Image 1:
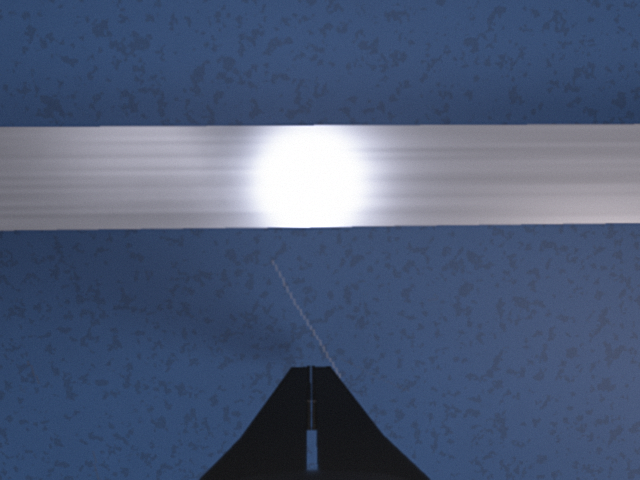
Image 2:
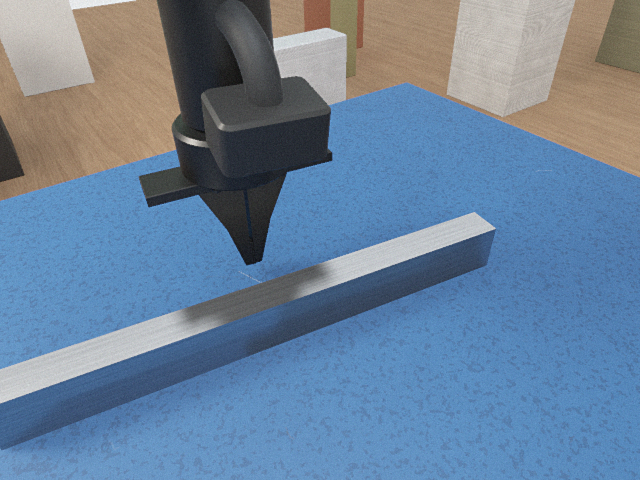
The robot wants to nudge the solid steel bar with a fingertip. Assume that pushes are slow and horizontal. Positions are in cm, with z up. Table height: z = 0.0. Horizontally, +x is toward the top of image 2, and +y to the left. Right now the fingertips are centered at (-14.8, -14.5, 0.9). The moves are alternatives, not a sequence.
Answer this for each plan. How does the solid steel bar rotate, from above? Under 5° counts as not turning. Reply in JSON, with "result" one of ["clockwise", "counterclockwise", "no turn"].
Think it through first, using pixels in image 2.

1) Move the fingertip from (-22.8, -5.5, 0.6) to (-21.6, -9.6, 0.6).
Center of mass: (278, 311)
Path: (51, 376) to (142, 355)
Looking along the push, its line passes 0.1 cm right of the center of mass.
That leaves almost no lever to turn it.
Answer: {"result": "no turn"}

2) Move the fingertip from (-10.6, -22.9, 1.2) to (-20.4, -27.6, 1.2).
Center of mass: (278, 311)
Path: (382, 215) to (492, 323)
Looking along the push, its line passes 9.7 cm left of the center of mass.
Pushing on the left turns it clockwise.
Answer: {"result": "clockwise"}

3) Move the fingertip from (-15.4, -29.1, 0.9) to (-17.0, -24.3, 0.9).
Center of mass: (278, 311)
Path: (493, 262) to (417, 282)
The line of the push goes through the center of mass.
That leaves almost no lever to turn it.
Answer: {"result": "no turn"}

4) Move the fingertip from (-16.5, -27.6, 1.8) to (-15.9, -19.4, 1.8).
Center of mass: (278, 311)
Path: (476, 264) to (333, 259)
Looking along the push, its line passes 3.9 cm right of the center of mass.
Pushing on the right turns it counterclockwise.
Answer: {"result": "counterclockwise"}

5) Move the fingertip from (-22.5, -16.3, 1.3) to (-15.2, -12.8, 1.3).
Center of mass: (278, 311)
Path: (271, 358) to (223, 260)
Looking along the push, its line passes 1.4 cm left of the center of mass.
Pushing on the left turns it clockwise.
Answer: {"result": "clockwise"}

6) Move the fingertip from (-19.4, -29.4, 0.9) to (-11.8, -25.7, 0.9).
Center of mass: (278, 311)
Path: (519, 313) to (425, 228)
Looking along the push, its line passes 11.7 cm right of the center of mass.
Pushing on the right turns it counterclockwise.
Answer: {"result": "counterclockwise"}
